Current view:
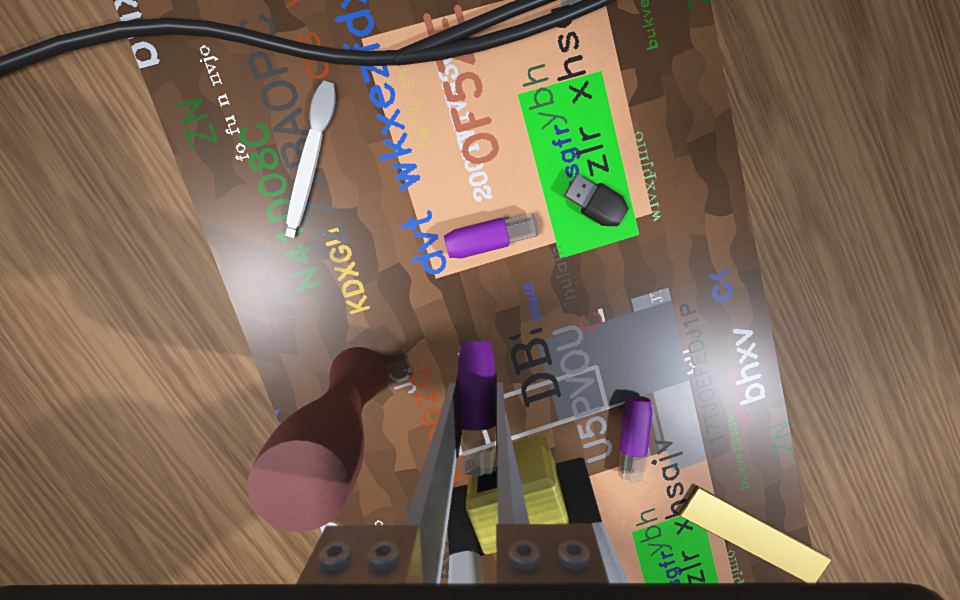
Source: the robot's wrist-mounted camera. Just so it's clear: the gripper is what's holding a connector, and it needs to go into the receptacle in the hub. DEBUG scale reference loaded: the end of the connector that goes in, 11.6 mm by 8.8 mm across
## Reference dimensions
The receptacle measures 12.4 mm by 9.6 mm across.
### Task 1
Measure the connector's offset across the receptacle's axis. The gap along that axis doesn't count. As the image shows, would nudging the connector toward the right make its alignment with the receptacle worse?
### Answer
No
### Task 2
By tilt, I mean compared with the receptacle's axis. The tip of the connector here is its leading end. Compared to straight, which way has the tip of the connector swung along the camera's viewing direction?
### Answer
Toward the camera
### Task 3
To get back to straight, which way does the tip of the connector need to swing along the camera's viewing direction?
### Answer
Away from the camera
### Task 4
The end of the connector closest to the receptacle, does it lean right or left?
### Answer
It leans left.
